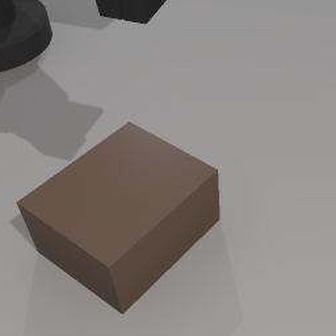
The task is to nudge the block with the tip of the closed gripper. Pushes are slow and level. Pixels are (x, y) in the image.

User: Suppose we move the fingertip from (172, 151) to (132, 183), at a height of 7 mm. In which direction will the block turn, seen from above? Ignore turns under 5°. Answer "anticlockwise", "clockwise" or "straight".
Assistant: anticlockwise
